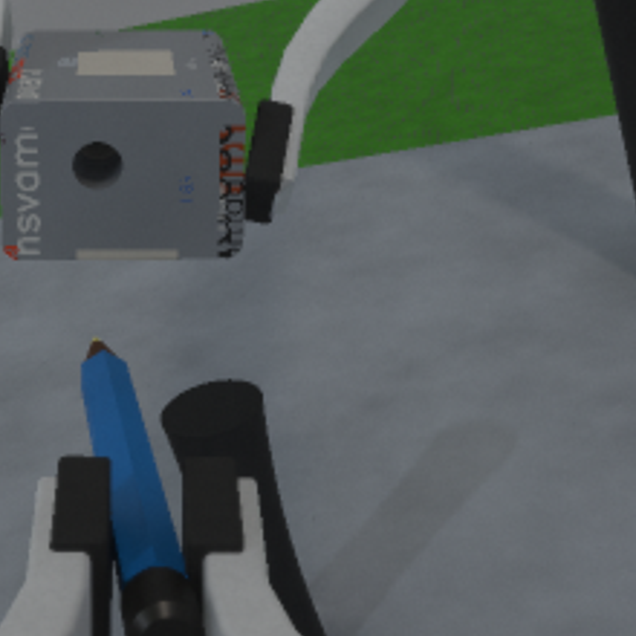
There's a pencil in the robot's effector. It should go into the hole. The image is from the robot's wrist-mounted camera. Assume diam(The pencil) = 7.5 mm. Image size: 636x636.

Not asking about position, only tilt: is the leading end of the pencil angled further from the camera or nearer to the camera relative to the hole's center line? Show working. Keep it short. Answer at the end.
If it were straight, the pencil would be seen about 26° from end-on
It's seen about 19° from end-on
Its rear end leans 26 - 19 = 7° nearer to the camera, so its leading end points further from the camera
Final answer: further
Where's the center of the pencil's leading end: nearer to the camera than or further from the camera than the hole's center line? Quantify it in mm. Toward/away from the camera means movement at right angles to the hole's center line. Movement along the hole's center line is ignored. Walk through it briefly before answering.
Leading end at (95, 338), hole at (97, 165)
Gap along the axis ≈ 11.4 mm
Pushed straight in, it lands at (95, 306)
Its miss has a component of 140.8 px further from the camera
Scale that way ≈ 5.89 px/mm
Offset = 140.8 / 5.89 = 23.9 mm
Final answer: further, 23.9 mm
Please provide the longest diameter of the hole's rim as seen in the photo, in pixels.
50 px
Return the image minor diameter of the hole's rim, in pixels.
47 px
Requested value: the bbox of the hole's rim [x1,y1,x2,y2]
[72, 142, 122, 189]
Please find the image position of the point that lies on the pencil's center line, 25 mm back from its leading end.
(109, 399)
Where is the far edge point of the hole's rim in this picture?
(97, 189)
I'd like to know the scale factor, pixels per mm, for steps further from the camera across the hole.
6.0
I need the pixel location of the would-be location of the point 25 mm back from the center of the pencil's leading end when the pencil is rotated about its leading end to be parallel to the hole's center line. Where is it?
(93, 423)
